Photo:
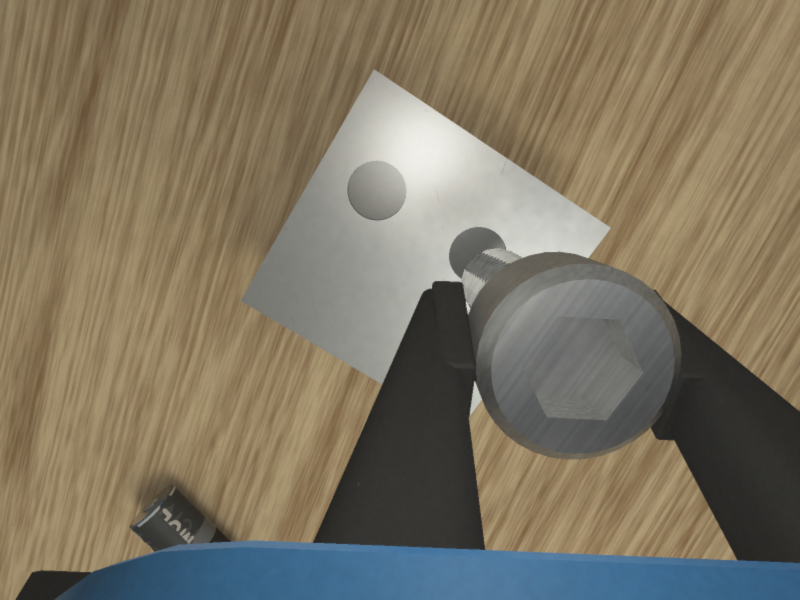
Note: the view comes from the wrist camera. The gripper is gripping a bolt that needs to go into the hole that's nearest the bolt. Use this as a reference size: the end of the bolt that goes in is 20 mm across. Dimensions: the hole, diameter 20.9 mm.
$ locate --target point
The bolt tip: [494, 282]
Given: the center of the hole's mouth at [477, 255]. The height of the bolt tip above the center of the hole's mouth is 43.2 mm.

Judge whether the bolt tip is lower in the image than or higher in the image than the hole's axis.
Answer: Higher
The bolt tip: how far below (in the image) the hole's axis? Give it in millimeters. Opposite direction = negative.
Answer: -1.3
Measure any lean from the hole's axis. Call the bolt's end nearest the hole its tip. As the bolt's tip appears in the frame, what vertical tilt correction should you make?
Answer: Tip tilted up
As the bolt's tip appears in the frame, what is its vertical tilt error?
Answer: Tip tilted down
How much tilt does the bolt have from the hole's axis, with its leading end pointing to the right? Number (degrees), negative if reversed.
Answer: -1
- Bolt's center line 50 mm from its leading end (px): [537, 324]
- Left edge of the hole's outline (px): [449, 255]
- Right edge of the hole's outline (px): [506, 255]
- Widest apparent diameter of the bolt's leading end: 64 px
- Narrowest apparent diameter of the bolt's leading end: 61 px
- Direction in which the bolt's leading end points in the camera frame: [0.01, -0.18, 0.98]
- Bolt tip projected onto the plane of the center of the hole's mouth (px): [477, 252]
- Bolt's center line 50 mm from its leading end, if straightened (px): [530, 345]
